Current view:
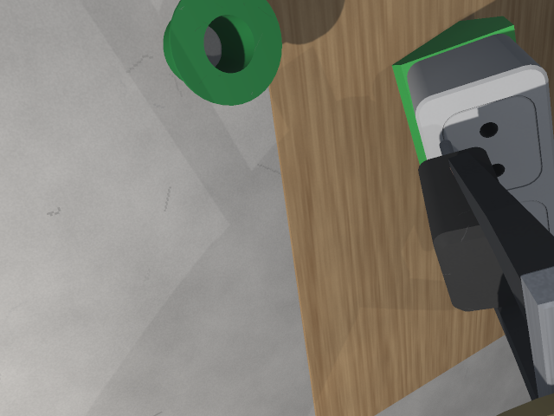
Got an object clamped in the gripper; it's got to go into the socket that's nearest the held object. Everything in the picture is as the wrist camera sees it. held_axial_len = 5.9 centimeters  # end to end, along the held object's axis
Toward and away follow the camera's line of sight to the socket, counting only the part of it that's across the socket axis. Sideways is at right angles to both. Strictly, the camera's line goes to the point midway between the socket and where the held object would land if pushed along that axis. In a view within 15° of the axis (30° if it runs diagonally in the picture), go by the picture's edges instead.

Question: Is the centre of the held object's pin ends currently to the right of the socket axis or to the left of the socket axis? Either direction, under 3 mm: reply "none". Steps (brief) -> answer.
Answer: Leading end at (449, 162), socket at (492, 150)
Gap along the axis ≈ 2.6 mm
Pushed straight in, it lands at (448, 159)
Its miss has a component of 43.9 px to the left
Scale that way ≈ 2.74 px/mm
Offset = 43.9 / 2.74 = 16.0 mm
So: left

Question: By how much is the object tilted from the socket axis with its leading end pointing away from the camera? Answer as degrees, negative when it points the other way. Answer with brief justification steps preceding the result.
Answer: If it were straight, the object would be seen about 31° from end-on
It's seen about 38° from end-on
Its tail end leans 38 - 31 = 7° further from the camera, so its leading end points nearer to the camera
So: -7

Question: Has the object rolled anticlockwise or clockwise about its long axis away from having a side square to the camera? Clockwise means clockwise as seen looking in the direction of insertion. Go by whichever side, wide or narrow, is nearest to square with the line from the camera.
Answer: clockwise

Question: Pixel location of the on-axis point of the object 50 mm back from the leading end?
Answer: (477, 254)

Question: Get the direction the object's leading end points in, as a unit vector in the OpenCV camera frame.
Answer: [0.12, -0.67, 0.74]

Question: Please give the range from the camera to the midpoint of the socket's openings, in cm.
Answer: 18.9 cm

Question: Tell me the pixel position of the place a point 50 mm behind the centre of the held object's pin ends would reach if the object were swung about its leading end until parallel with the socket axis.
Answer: (474, 241)

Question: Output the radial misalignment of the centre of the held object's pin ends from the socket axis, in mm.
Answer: 16.4 mm

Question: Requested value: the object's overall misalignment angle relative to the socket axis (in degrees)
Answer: 7°
